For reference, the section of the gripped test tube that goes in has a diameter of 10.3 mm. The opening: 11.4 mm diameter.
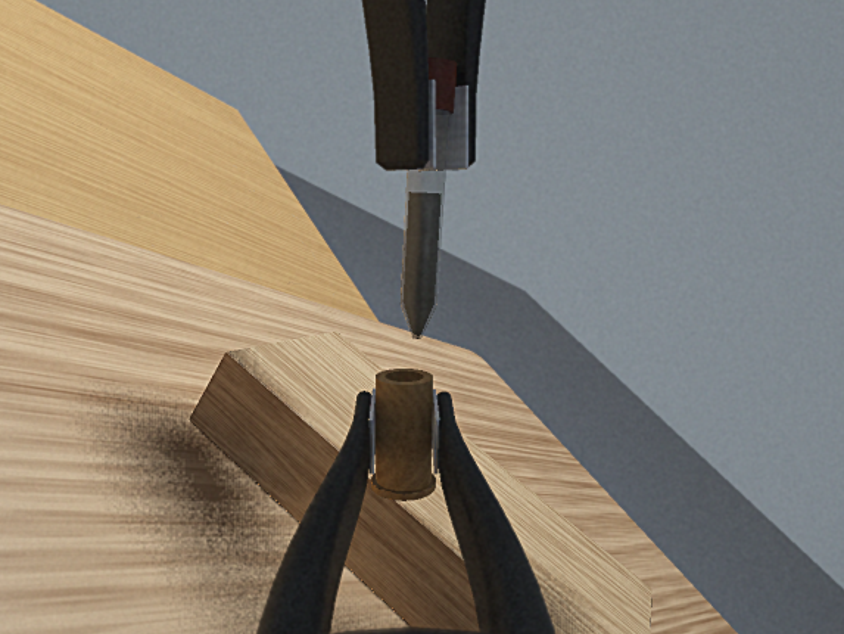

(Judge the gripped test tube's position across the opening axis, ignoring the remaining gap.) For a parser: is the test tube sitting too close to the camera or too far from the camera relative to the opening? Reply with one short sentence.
It is too close to the camera.
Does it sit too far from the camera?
No.
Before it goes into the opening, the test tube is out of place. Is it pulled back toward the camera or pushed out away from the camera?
Pulled back
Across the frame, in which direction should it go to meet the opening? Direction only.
left
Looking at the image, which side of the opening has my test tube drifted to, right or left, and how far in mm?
Right, 3.4 mm
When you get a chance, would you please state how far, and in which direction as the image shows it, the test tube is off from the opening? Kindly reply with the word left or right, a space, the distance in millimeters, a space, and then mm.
right 3.4 mm
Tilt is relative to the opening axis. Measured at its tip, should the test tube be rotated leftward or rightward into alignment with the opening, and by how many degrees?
Rightward, 3°
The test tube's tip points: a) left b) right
a
